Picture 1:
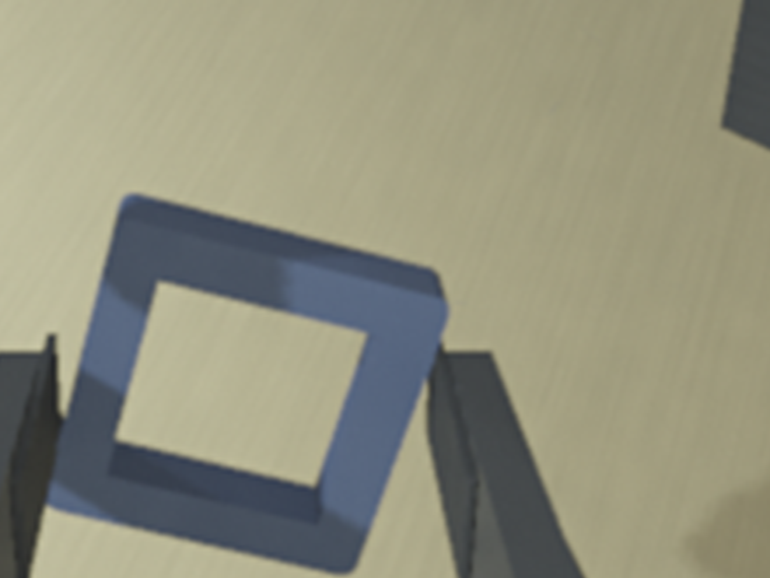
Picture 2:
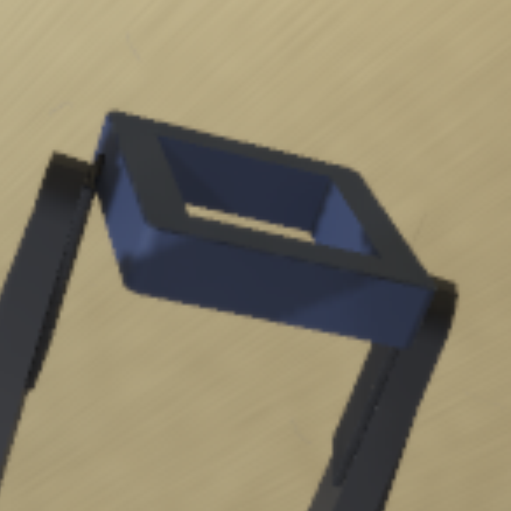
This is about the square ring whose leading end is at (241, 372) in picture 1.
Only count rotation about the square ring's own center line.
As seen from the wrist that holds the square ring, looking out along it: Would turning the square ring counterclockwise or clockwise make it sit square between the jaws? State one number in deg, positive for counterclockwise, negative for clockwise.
15
